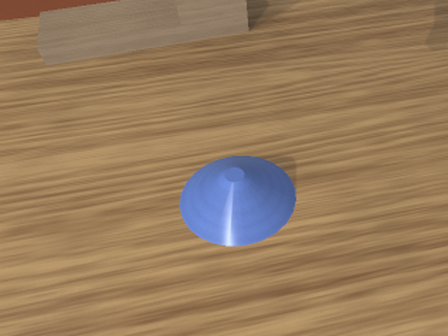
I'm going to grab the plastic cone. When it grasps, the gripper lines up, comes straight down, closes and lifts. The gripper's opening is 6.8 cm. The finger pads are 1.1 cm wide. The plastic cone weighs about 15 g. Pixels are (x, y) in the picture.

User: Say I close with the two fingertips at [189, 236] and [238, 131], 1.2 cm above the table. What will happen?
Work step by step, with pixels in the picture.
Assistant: Way in: clear.
The fingers overlap it by 0.5 cm from their tips.
They meet a corner or a slope.
That's too steep for friction to hold.
Answer: It slips out of the fingers as they lift.
